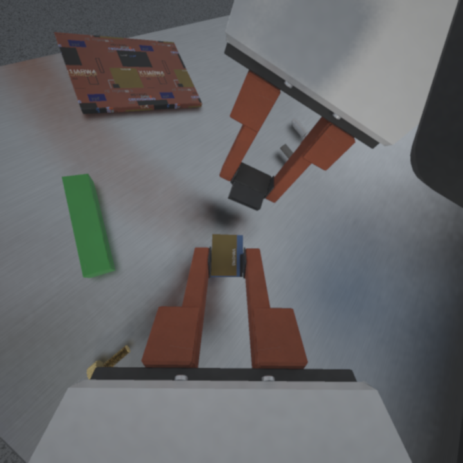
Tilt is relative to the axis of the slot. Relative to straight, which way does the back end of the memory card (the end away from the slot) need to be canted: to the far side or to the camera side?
Camera side
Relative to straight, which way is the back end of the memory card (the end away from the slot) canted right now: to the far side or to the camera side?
Far side
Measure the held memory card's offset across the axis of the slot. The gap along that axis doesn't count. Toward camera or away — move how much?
8 mm away from the camera.
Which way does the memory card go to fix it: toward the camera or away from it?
Away from the camera, 8 mm.
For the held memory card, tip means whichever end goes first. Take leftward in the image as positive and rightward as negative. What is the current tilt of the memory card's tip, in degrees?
17°
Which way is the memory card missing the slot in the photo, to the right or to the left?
It's missing it to the left.
